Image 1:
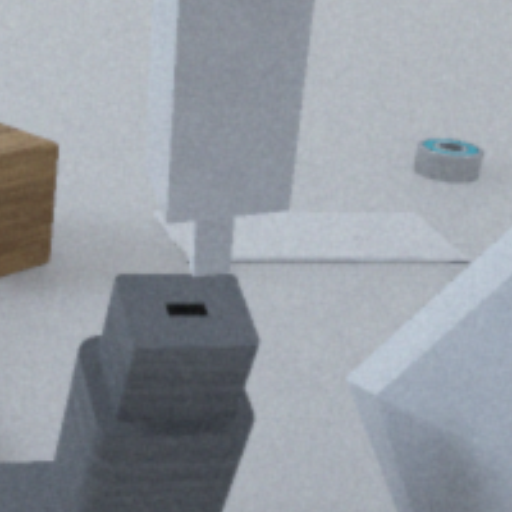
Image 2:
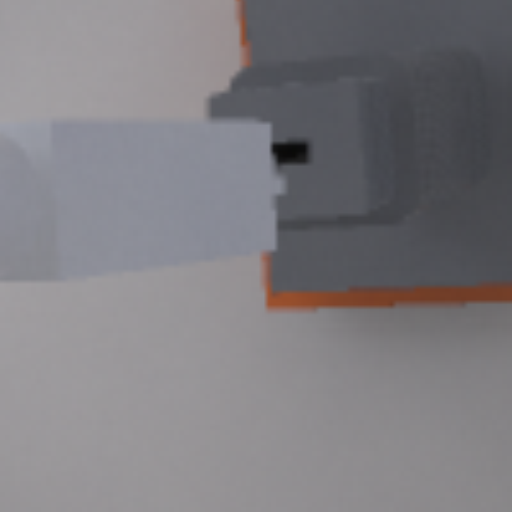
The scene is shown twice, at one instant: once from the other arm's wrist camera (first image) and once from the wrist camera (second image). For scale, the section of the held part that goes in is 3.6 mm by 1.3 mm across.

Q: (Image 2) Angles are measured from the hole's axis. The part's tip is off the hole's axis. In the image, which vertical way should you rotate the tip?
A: Up

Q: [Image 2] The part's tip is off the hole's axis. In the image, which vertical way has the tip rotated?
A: Down

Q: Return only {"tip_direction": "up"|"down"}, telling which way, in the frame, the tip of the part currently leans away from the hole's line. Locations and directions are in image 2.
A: {"tip_direction": "down"}

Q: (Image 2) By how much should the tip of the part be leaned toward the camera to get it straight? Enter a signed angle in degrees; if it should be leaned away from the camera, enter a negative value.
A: -7°

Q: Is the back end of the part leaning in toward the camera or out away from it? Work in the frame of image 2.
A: away

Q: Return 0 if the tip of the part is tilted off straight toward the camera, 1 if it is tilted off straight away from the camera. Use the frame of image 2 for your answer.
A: 0

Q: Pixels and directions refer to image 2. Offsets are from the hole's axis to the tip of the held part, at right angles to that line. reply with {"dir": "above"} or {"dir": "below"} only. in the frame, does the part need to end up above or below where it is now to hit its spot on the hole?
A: {"dir": "above"}

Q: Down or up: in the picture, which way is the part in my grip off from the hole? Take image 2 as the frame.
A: down
